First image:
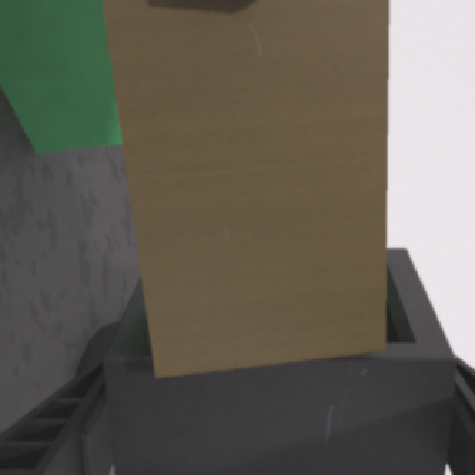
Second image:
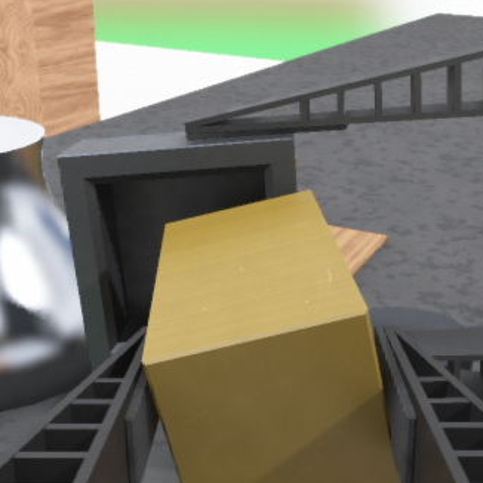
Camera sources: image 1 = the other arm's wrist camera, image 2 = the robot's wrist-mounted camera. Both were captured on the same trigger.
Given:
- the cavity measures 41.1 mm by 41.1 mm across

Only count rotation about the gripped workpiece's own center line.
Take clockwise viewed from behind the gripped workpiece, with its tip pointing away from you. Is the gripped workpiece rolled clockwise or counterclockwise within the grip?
Counterclockwise

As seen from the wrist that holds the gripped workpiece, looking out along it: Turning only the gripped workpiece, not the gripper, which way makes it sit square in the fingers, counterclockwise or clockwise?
Clockwise

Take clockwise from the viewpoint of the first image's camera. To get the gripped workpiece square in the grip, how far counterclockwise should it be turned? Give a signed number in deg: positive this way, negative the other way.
-12

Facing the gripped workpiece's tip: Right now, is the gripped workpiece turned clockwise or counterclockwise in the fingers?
Clockwise

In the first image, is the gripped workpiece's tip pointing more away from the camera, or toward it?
Away
